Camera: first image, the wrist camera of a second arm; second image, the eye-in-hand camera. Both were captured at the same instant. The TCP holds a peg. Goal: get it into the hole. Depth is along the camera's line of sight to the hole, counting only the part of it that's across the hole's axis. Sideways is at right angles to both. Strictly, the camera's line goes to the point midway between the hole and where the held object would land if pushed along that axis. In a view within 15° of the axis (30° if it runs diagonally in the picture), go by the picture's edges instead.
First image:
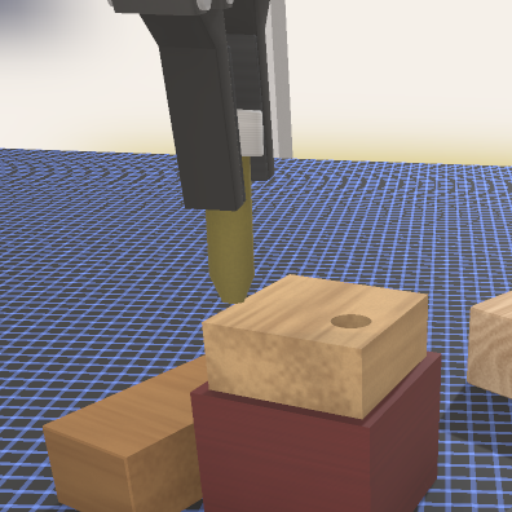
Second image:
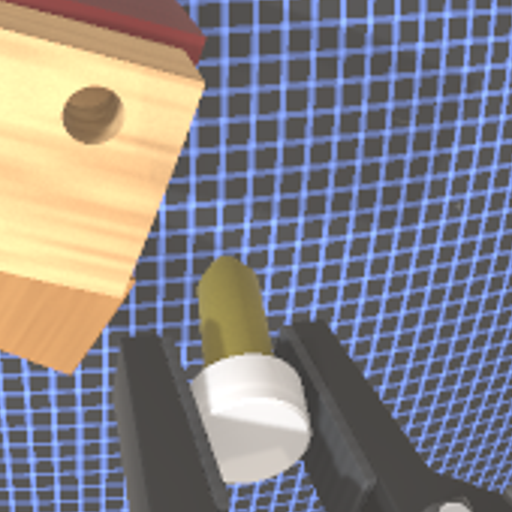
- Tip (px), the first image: (233, 301)
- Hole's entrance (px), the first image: (351, 321)
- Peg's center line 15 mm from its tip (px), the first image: (230, 246)
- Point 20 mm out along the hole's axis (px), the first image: (349, 257)
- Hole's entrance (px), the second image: (93, 115)
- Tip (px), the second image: (225, 267)
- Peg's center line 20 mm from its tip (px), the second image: (234, 328)
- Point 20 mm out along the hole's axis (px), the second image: (102, 158)
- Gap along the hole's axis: 13.7 mm
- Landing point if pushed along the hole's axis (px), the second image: (211, 233)
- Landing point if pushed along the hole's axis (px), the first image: (237, 348)
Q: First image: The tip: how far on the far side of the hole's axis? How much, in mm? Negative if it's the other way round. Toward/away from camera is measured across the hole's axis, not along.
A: -19.4
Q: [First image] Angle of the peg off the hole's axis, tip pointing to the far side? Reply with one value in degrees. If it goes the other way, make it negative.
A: -8
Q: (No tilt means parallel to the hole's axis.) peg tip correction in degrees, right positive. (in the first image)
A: 2
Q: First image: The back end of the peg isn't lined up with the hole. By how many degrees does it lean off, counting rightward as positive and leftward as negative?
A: +2°
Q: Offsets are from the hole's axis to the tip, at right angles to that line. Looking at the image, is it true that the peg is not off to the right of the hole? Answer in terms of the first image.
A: Yes
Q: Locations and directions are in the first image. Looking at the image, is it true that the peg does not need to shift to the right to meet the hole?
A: No
